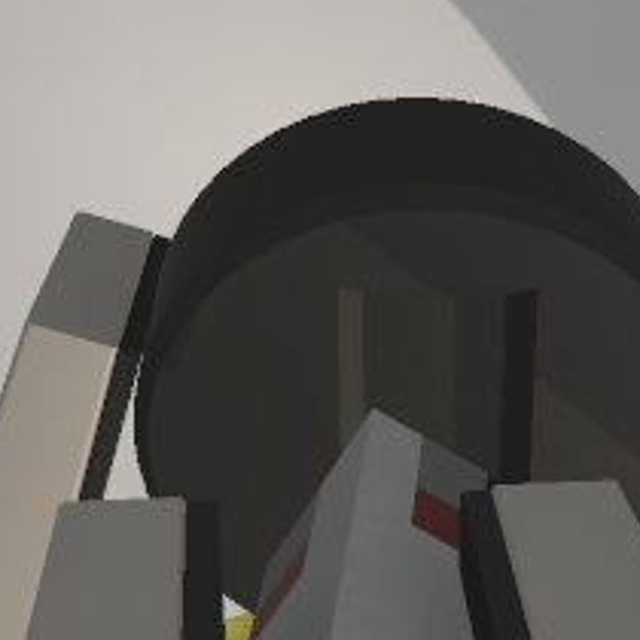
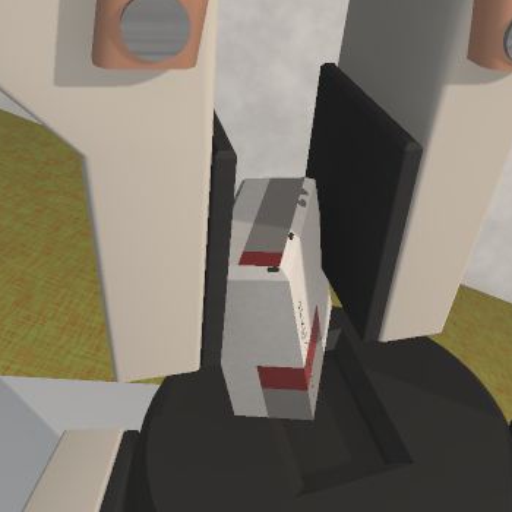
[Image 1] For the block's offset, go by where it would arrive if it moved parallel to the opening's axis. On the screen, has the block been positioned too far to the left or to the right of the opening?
It has been positioned too far to the left.
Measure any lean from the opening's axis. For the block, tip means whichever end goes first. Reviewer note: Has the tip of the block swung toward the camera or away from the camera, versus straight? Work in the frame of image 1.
The tip has swung 2° away from the camera.
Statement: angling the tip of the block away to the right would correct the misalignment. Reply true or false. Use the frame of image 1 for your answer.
false
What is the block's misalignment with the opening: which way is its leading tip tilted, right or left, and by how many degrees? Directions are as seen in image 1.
Right, 9 degrees
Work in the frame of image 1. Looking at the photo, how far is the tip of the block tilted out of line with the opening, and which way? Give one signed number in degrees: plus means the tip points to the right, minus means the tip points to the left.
9°
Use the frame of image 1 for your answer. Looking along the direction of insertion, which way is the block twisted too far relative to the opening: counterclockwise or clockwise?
clockwise
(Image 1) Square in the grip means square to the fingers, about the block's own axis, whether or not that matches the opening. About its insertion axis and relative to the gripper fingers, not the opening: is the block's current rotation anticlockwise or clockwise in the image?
clockwise
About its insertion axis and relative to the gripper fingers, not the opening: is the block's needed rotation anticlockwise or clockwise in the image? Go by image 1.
anticlockwise
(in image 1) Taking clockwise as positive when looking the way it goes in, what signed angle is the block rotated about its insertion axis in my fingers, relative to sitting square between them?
28°
